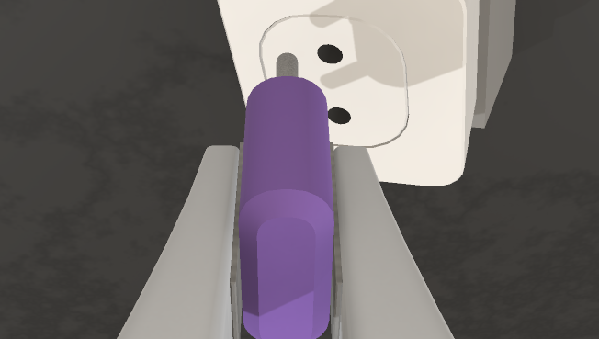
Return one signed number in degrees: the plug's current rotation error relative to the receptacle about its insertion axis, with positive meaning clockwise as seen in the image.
7
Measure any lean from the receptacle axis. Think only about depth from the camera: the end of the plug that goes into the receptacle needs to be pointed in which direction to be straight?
Toward the camera
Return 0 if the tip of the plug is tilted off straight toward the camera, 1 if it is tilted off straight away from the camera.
1
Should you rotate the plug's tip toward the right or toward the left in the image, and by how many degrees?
Toward the right, 11°
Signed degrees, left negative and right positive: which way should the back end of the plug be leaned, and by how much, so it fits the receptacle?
-11°
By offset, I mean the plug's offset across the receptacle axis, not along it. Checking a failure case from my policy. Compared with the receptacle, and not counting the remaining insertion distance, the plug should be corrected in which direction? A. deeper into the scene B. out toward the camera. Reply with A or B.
A
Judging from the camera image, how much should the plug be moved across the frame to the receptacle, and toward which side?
9 mm toward the right
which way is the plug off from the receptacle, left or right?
left
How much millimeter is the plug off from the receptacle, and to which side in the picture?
9 mm to the left
